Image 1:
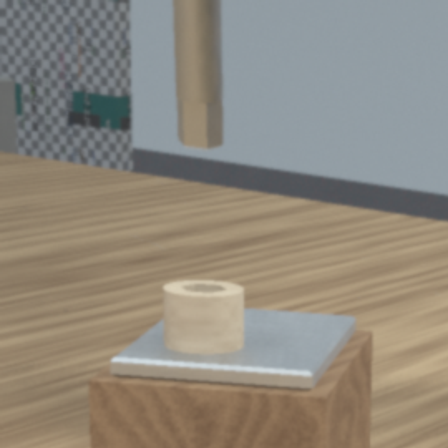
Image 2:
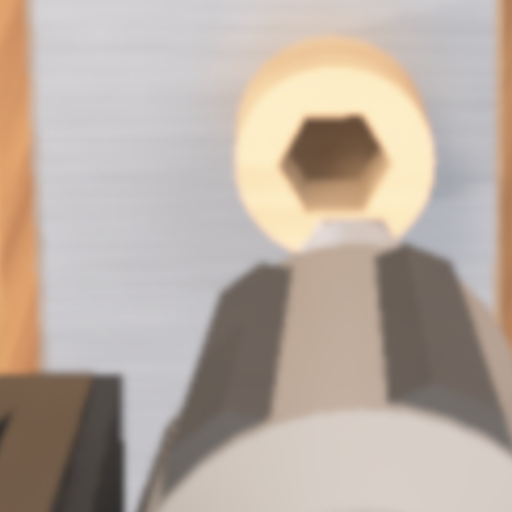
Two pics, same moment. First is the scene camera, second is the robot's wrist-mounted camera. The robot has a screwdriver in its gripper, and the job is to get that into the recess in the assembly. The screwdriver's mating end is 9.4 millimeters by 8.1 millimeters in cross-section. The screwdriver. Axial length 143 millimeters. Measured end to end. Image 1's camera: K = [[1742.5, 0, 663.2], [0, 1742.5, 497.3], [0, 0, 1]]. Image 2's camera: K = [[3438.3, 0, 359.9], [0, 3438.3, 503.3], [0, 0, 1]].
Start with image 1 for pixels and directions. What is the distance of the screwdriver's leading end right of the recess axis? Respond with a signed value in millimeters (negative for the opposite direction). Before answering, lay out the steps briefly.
Tip at [200, 144], recess at [203, 288]
Gap along the axis ≈ 30.1 mm
Pushed straight in, it lands at [201, 287]
Its miss has a component of 2.1 px left
Scale that way ≈ 4.86 px/mm
Offset = 2.1 / 4.86 = 0.4 mm
Final answer: -0.4

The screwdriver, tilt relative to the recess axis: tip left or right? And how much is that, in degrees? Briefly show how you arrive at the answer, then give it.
Tip at [200, 144]
20 mm back along its center line: [198, 48]
If it were straight, that would be at [200, 45]
The difference has a component of 2.0 px left
At about 5.1 px/mm, that's 2.0 / 5.1 = 0.4 mm
Its rear end leans asin(0.4 / 20) = 1° that way, so its tip points right
Final answer: 1 deg right

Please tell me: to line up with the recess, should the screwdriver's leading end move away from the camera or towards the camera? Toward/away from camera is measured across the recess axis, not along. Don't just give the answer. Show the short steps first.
Image 1: tip at [200, 144], recess at [203, 288]
Image 2: tip at [352, 270], recess at [334, 163]
Let g be the gap along the axis, d the offset away from image 1's camera, and s the offset to the right in image 1
s ≈ -0.4 mm
In image 1 it looks 29.7 mm out along the axis: 0.98 g + 0.21 d = 29.7
In image 2 it looks 8.2 mm out along the axis: 0.24 g + 0.96 d + 0.16 s = 8.2
Solving: g = 30.1 mm, d = 1.1 mm
Final answer: towards

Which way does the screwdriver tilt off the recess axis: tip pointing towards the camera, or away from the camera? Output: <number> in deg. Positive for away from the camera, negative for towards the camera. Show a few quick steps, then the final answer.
If it were straight, the screwdriver would be seen about 83° from end-on
It's seen about 73° from end-on
Its rear end leans 83 - 73 = 10° towards the camera, so its tip points away from the camera
Final answer: 10
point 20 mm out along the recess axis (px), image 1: [203, 193]
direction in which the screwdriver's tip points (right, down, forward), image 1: [-0.10, 0.88, 0.47]
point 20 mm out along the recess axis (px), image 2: [340, 225]
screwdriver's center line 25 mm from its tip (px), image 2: [353, 306]
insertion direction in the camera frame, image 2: [-0.03, -0.33, 0.94]
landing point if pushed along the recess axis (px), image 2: [342, 173]
